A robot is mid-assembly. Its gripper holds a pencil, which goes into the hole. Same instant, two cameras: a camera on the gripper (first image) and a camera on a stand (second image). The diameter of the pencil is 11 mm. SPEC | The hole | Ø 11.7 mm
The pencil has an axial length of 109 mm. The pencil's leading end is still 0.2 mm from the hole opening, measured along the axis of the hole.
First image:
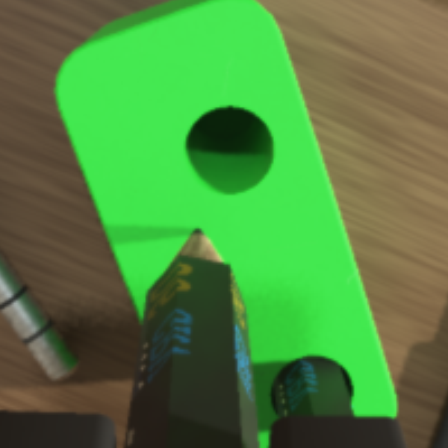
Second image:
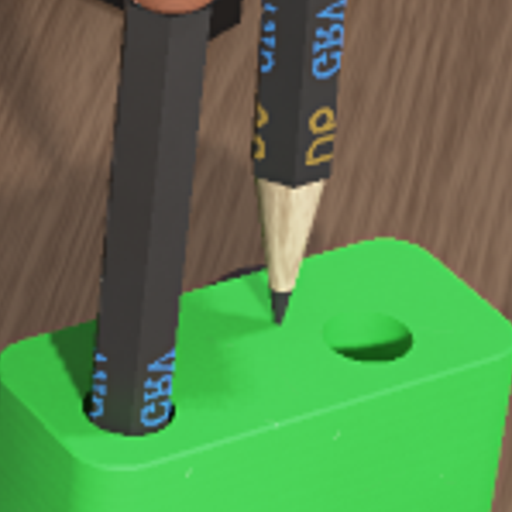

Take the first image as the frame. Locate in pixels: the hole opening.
(229, 150)
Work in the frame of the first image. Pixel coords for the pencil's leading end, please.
(198, 231)
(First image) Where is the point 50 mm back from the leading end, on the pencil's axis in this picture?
(194, 411)
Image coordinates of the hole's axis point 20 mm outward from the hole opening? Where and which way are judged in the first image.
(234, 186)
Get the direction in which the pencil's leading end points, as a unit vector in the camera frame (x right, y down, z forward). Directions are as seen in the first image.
[0.02, -0.30, 0.95]
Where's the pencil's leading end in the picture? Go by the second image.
(278, 323)
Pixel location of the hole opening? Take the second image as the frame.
(367, 336)
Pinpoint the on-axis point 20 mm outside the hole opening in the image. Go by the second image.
(385, 206)
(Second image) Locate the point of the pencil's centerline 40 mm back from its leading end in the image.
(298, 56)
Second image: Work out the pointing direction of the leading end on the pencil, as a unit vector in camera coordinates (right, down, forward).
[0.02, 0.83, 0.56]
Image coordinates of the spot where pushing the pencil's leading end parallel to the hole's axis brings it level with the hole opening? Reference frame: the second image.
(278, 324)
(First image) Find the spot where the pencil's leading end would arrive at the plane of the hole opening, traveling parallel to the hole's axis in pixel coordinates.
(198, 231)
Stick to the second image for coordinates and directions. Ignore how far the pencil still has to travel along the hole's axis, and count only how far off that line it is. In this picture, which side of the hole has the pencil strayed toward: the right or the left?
It has strayed toward the left.
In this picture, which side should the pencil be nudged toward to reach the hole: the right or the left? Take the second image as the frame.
It should be nudged toward the right.
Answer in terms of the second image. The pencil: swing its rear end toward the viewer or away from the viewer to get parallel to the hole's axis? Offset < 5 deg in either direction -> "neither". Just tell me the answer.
neither
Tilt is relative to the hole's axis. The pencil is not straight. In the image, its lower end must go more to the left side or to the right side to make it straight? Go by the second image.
left
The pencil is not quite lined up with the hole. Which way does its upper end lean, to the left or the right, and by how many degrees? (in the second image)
To the left, 2°
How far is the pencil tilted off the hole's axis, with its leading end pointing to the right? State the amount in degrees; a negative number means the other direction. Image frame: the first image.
0
